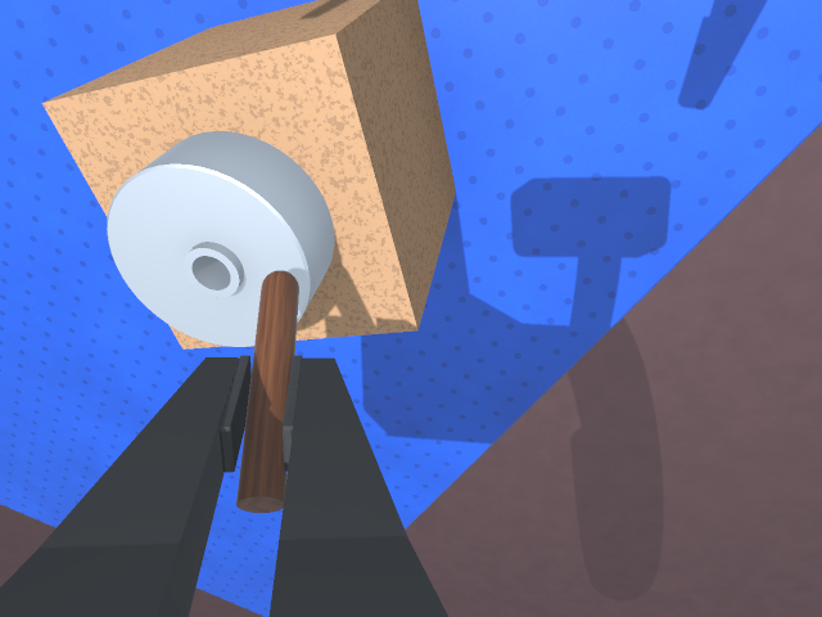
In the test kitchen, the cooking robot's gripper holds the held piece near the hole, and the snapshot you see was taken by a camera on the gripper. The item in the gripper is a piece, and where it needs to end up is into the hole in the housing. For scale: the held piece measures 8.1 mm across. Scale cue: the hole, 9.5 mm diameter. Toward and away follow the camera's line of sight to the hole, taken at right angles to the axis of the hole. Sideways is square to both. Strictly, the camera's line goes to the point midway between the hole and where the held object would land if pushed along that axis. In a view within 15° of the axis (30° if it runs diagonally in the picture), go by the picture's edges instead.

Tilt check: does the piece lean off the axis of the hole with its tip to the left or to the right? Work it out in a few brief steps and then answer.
Tip at [281, 275]
50 mm back along its center line: [261, 495]
If it were straight, that would be at [169, 446]
The difference has a component of 109.0 px to the right
At about 6.11 px/mm, that's 109.0 / 6.11 = 17.8 mm
Its rear end leans asin(17.8 / 50) = 21° that way, so its tip points to the left
So: left
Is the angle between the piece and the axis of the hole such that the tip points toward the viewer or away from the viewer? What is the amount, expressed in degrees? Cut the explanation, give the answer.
5° toward
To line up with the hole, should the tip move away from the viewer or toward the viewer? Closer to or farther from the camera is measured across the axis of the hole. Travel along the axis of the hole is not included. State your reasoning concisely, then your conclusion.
Tip at [281, 275], hole at [211, 273]
Gap along the axis ≈ 3.3 mm
Pushed straight in, it lands at [286, 267]
Its miss has a component of 48.6 px toward the viewer
Scale that way ≈ 3.28 px/mm
Offset = 48.6 / 3.28 = 14.8 mm
So: away
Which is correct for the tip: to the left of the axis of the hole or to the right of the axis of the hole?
right
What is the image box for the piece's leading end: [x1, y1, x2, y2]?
[273, 269, 290, 280]
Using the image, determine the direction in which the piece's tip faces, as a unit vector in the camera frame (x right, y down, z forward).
[-0.06, -0.80, 0.59]
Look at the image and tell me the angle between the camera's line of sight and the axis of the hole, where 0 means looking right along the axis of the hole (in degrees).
43
